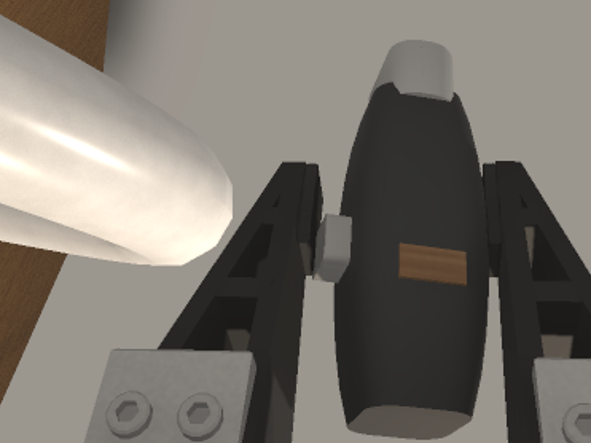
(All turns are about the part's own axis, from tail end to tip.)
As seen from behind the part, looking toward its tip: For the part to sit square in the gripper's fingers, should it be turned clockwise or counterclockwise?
Counterclockwise
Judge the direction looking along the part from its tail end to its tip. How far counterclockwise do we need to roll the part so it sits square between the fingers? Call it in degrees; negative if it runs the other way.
17
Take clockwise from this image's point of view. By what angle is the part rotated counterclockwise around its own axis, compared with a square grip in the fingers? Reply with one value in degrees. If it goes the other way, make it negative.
-17
